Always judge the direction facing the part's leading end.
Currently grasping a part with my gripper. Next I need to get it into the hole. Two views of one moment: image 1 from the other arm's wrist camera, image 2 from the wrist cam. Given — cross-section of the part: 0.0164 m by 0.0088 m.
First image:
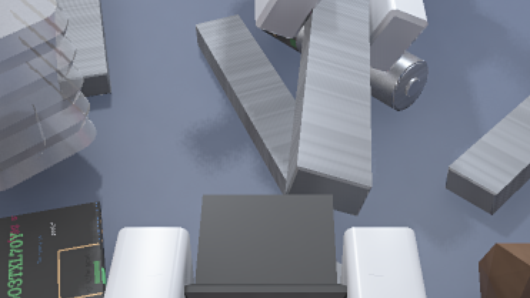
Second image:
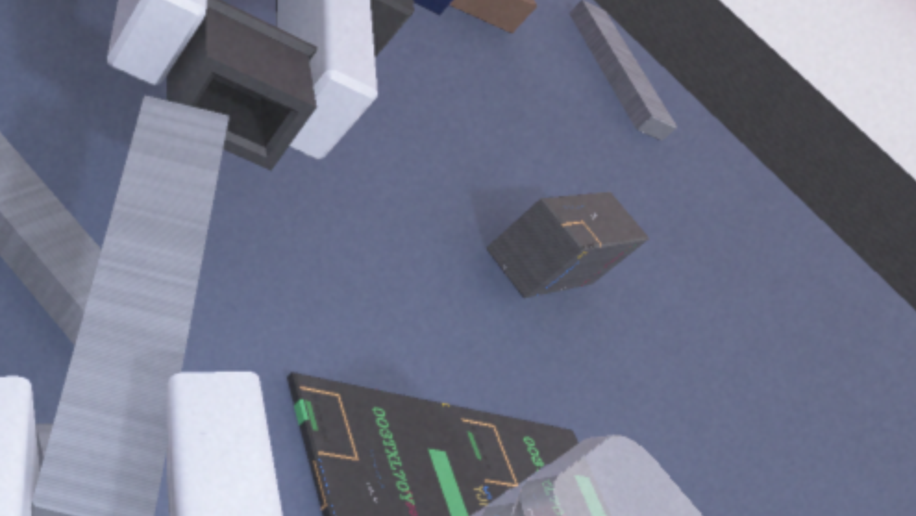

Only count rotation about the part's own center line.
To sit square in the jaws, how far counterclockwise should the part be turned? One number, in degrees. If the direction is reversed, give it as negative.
-9
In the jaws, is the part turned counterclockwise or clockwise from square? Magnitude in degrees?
Counterclockwise, 9°
